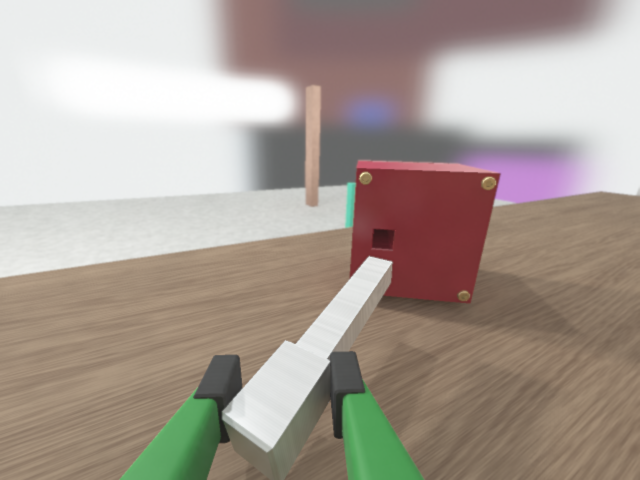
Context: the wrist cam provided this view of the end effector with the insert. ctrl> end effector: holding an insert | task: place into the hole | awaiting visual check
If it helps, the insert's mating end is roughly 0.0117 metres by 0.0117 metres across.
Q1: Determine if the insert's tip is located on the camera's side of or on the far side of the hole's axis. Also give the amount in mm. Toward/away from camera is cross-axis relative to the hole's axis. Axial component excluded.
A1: Far side, 3 mm
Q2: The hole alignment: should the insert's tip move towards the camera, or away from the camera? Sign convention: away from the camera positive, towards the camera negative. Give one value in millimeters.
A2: -3
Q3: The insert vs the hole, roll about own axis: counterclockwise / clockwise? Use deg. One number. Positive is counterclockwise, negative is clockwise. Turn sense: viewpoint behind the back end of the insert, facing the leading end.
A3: 1.8
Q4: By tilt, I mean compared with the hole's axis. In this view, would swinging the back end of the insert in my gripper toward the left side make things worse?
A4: Yes
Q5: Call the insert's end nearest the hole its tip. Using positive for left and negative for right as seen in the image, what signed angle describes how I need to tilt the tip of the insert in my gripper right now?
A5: 24.5°
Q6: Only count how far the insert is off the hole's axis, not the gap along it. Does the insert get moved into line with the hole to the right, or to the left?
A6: right
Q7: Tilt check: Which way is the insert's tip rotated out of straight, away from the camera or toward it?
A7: The tip is rotated 3.8° toward the camera.
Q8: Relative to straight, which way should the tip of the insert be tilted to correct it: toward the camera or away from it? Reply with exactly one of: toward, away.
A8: away
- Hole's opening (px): x=383, y=239
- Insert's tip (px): x=379, y=269
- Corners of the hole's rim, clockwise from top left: x=373, y=229, x=394, y=230, x=392, y=249, x=372, y=248
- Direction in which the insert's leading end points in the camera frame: [0.52, -0.42, 0.75]
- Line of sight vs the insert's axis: 37.8°
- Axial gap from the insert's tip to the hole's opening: 33 mm
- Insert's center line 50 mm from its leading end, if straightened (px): x=388, y=335
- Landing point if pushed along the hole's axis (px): x=376, y=246
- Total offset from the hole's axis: 5 mm
